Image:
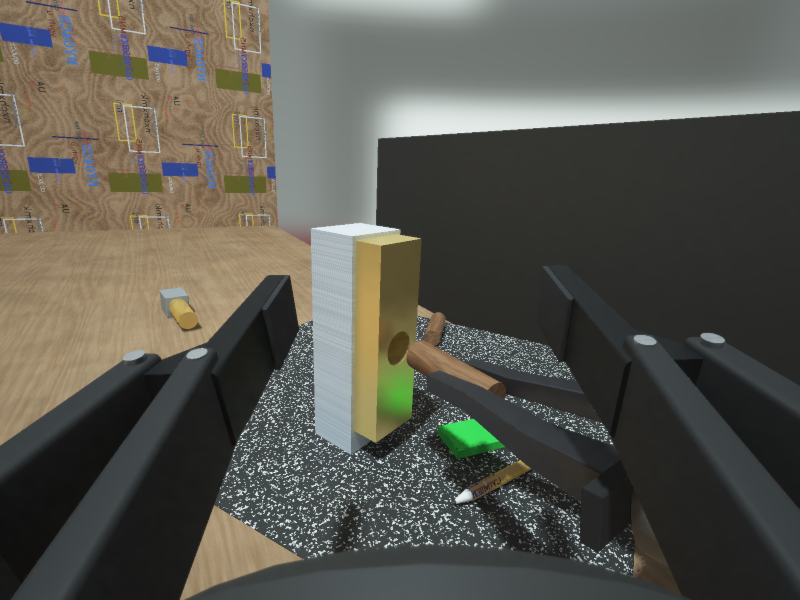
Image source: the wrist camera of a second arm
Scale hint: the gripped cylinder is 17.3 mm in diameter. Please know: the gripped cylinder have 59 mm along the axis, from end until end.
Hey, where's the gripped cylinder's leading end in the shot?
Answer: (418, 354)

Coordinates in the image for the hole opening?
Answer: (398, 348)

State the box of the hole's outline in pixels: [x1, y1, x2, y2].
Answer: [387, 331, 409, 365]

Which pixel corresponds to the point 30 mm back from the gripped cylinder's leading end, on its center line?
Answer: (453, 375)

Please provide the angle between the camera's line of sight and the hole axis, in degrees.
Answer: 56°

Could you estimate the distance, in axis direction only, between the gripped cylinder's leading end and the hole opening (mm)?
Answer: 12 mm

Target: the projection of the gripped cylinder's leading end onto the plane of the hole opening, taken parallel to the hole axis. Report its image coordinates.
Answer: (401, 348)

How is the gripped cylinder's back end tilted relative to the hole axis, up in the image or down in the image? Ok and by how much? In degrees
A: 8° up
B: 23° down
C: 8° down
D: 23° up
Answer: C

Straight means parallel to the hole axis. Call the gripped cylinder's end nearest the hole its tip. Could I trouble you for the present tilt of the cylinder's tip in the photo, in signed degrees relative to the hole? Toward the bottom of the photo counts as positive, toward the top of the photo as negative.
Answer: -8°

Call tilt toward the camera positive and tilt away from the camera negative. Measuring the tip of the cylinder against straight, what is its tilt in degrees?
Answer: -13°

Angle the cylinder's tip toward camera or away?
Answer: toward
